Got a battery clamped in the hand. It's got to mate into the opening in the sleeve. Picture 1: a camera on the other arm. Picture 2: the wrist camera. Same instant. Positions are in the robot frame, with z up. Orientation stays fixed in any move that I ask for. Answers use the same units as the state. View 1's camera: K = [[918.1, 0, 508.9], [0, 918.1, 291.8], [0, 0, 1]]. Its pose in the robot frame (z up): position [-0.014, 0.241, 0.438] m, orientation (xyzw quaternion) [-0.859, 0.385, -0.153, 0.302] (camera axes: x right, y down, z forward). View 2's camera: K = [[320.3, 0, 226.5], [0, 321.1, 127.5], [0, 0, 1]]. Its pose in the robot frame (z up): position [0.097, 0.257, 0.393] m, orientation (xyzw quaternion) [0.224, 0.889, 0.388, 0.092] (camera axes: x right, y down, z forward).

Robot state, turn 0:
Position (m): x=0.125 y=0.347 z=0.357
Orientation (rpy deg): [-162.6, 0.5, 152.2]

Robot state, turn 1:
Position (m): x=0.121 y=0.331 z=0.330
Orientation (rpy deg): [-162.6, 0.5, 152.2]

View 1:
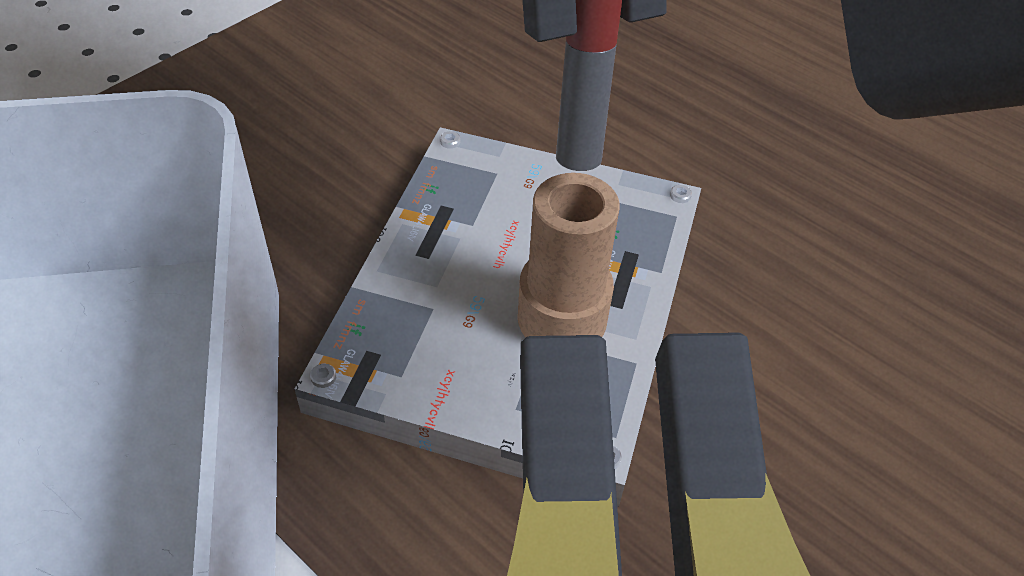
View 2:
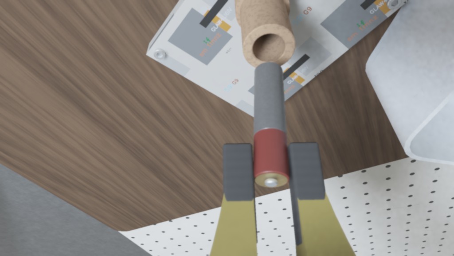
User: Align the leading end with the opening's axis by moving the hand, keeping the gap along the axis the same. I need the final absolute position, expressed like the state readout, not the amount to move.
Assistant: x=0.119 y=0.329 z=0.330

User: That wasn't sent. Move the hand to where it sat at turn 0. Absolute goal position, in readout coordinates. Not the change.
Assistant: x=0.125 y=0.347 z=0.357
